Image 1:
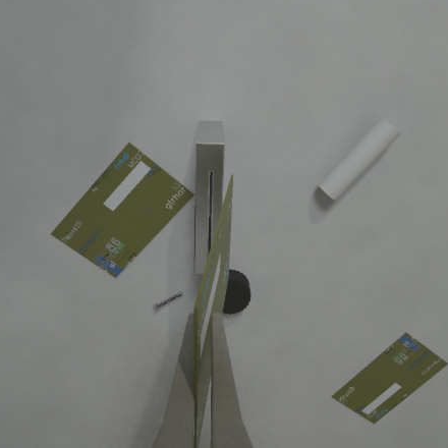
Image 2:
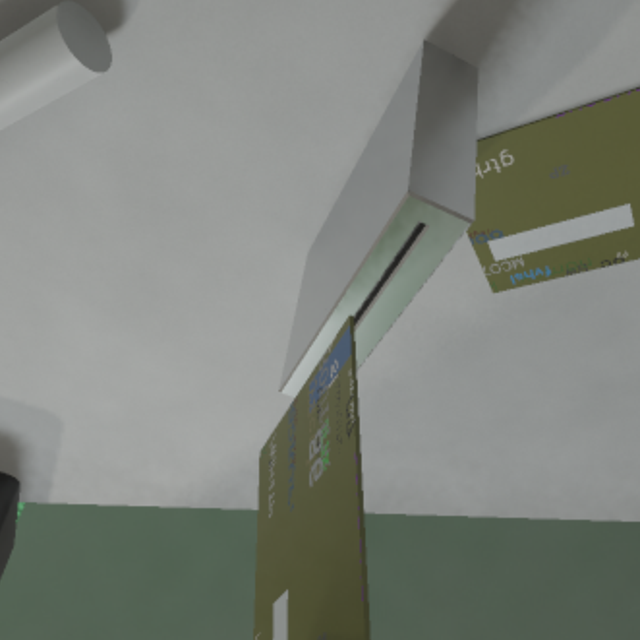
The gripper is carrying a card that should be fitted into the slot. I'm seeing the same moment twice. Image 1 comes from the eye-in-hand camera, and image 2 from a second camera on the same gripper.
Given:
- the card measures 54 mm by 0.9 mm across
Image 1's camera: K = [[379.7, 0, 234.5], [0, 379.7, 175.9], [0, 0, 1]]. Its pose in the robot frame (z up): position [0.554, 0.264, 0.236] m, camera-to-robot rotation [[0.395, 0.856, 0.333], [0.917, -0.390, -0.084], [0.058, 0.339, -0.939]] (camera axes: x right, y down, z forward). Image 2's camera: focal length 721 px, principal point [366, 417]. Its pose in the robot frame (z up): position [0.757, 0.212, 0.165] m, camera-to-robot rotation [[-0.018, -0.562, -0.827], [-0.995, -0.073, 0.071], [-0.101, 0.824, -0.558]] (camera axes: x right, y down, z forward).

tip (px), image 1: [230, 228]
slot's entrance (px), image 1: [210, 220]
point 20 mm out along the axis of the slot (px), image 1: [209, 239]
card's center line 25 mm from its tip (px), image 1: [223, 258]
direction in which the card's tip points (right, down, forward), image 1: [0.09, -0.36, 0.93]
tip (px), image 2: [300, 392]
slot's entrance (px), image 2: [365, 307]
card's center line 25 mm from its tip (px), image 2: [300, 498]
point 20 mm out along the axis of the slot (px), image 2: [356, 378]
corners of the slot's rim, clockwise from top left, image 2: [417, 228], [423, 230], [325, 369], [320, 367]
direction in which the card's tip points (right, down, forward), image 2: [-0.05, -0.84, 0.53]
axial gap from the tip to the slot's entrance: 22.5 mm
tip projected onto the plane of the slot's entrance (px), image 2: [315, 313]
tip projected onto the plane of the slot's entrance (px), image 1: [228, 208]
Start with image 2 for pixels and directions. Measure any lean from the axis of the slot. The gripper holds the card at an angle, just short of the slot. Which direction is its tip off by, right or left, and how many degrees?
Left, 9 degrees
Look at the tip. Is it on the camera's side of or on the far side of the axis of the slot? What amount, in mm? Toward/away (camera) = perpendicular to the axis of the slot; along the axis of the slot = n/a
4.7 mm to the far side
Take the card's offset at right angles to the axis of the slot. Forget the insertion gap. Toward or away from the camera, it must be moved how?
Toward the camera
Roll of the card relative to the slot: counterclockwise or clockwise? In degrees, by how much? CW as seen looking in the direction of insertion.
0°
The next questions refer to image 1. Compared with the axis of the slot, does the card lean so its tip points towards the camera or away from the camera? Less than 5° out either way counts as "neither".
neither
